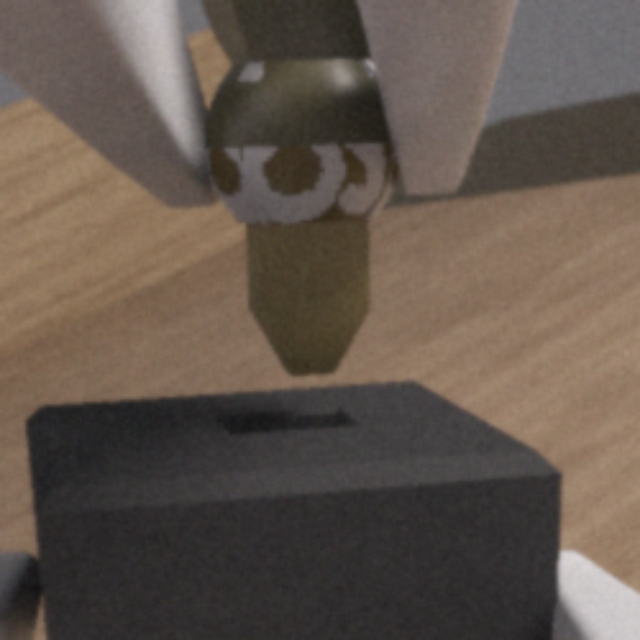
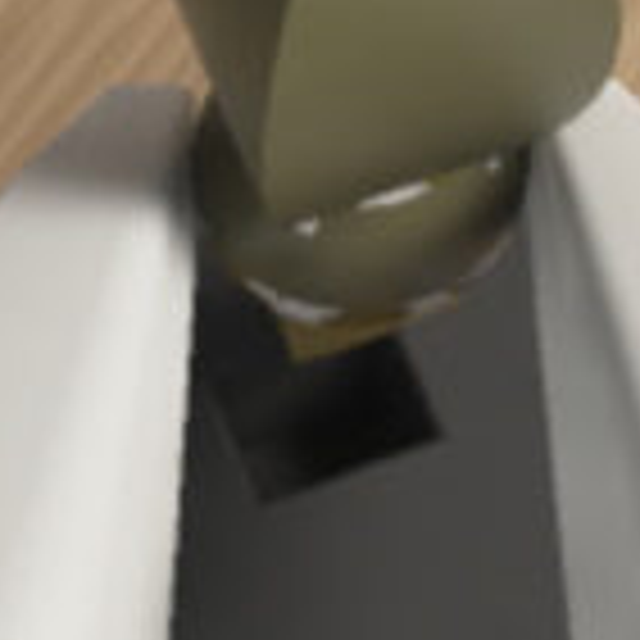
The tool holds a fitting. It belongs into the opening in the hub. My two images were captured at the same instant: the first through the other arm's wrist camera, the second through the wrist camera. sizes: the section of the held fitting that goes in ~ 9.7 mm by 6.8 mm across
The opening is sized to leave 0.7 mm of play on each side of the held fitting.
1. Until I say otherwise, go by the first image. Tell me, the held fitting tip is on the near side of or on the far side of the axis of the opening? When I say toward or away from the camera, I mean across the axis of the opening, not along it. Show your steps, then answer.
The first image: tip at (310, 373), opening at (285, 420)
The second image: tip at (352, 321), opening at (323, 407)
Let g be the gap along the axis, d the offset away from the first image's camera, and s the offset to the right in the first image
s ≈ 2.3 mm
In the first image it looks 4.2 mm out along the axis: 0.98 g + 0.19 d = 4.2
In the second image it looks 4.9 mm out along the axis: 0.37 g + 0.91 d + 0.19 s = 4.9
Solving: g = 3.6 mm, d = 3.4 mm
Final answer: far side
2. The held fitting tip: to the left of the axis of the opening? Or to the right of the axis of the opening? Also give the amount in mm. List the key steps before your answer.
Tip at (310, 373), opening at (285, 420)
Gap along the axis ≈ 3.6 mm
Pushed straight in, it lands at (311, 412)
Its miss has a component of 25.5 px right
Scale that way ≈ 11.0 px/mm
Offset = 25.5 / 11.0 = 2.3 mm
Final answer: right, 2.3 mm
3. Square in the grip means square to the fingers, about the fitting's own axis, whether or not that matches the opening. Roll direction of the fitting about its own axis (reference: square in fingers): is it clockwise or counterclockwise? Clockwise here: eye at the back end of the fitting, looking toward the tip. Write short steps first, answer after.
Across its tip, its midline runs from (288, 374) to (331, 371)
Square in the fingers, that would run from (288, 373) to (331, 373)
So it's rolled about 21° counterclockwise
Final answer: counterclockwise
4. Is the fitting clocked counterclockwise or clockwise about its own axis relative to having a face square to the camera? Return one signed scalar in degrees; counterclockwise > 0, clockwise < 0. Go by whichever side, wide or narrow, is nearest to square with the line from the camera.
12
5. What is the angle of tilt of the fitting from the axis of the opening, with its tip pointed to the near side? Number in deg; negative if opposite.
0
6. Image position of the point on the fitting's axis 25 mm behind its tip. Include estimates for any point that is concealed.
(302, 80)
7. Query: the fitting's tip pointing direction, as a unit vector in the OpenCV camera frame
[0.03, 0.95, 0.32]
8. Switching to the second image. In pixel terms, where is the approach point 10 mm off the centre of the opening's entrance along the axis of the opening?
(324, 339)
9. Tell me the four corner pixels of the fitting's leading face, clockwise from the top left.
(311, 312), (375, 288), (393, 329), (329, 353)
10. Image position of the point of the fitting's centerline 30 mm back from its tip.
(366, 61)
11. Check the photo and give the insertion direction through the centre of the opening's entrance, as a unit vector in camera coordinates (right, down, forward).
[-0.04, 0.47, 0.88]
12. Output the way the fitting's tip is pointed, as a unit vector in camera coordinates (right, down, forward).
[-0.05, 0.47, 0.88]
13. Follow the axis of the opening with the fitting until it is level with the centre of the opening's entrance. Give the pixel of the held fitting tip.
(351, 345)
